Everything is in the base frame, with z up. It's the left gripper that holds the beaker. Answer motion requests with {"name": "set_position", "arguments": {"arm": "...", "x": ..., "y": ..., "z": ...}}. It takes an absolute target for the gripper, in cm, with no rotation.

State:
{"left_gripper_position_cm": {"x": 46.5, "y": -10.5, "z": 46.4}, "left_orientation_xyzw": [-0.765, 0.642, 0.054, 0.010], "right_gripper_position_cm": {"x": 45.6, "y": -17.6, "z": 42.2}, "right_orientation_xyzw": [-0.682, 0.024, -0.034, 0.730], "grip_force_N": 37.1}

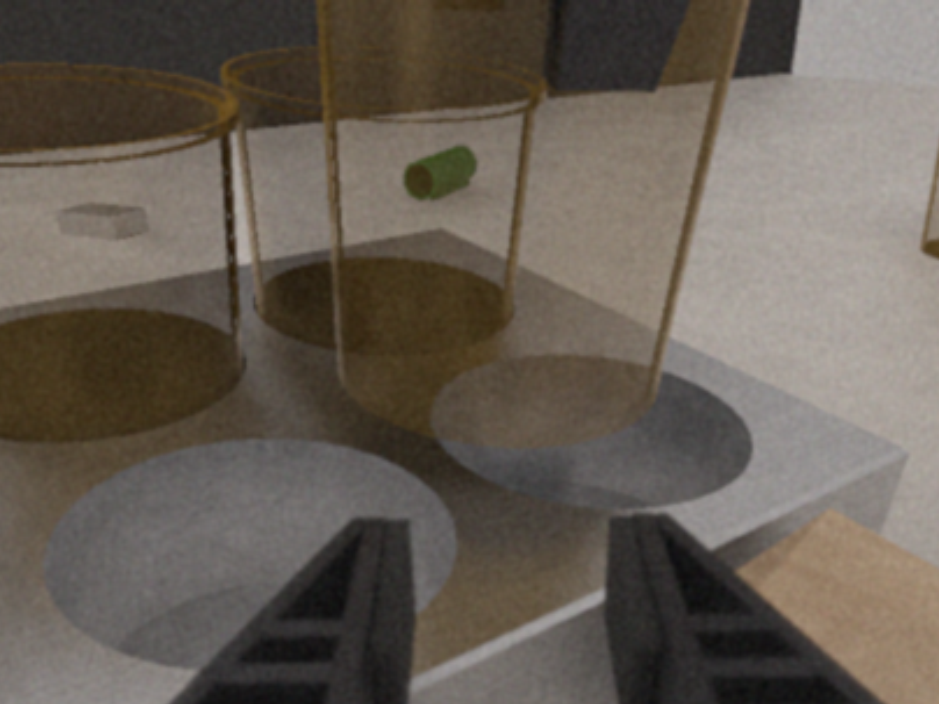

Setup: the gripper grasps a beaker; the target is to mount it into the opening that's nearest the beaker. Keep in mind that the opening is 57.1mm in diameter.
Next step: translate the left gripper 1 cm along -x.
{"name": "set_position", "arguments": {"arm": "left", "x": 45.5, "y": -10.5, "z": 46.4}}

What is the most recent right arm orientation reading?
[-0.682, 0.024, -0.034, 0.730]
